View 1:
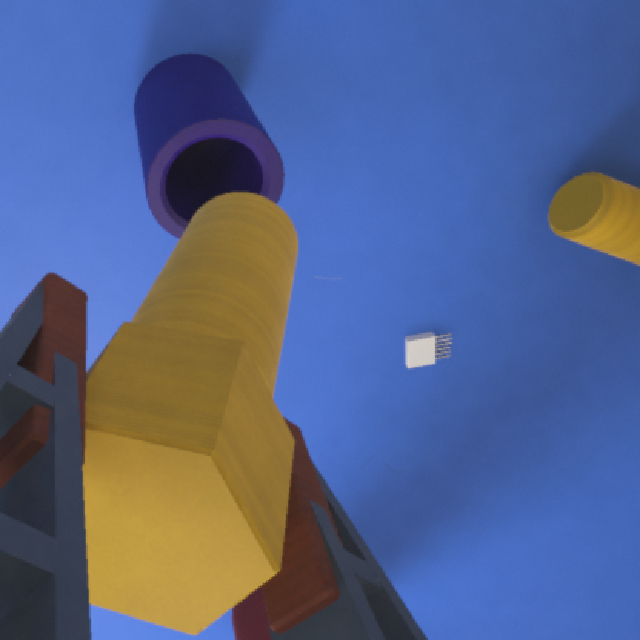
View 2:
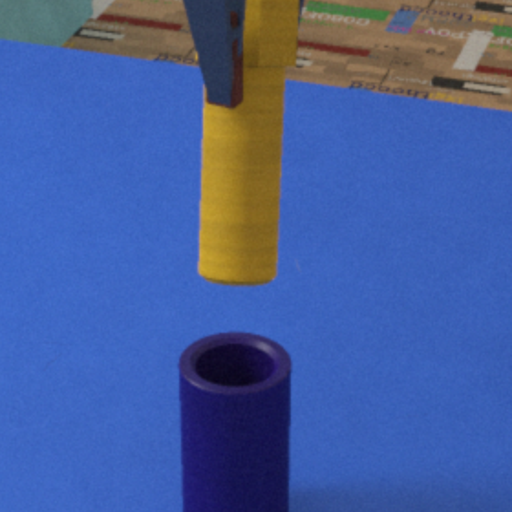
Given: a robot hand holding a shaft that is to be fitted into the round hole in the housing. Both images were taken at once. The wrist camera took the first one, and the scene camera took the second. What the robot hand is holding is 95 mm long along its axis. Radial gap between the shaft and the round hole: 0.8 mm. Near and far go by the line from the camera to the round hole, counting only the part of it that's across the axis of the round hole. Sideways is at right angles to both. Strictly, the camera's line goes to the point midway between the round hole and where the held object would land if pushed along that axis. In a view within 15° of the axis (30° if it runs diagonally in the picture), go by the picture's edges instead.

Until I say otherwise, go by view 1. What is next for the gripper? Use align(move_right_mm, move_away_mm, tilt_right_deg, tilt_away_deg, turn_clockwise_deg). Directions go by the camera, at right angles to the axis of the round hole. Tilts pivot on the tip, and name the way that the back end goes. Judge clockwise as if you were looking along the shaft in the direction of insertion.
align(-1.6, 0.1, 15, 14, 0)
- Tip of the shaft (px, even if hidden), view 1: (241, 242)
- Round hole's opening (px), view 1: (214, 186)
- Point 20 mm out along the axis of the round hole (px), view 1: (226, 219)
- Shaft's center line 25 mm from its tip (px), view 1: (225, 286)
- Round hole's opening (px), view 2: (235, 361)
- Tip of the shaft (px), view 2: (237, 279)
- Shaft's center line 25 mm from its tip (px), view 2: (240, 204)
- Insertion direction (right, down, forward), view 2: [-0.02, 0.80, 0.60]
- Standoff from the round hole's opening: 33.3 mm
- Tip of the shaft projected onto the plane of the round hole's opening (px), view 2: (237, 363)
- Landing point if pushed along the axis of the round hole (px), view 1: (220, 183)

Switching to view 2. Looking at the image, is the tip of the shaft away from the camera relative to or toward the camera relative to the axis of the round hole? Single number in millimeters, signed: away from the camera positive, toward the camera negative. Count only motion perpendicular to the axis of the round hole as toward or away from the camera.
-1.2

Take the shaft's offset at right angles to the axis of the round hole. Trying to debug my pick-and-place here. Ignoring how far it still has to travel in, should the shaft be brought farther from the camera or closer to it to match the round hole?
Farther
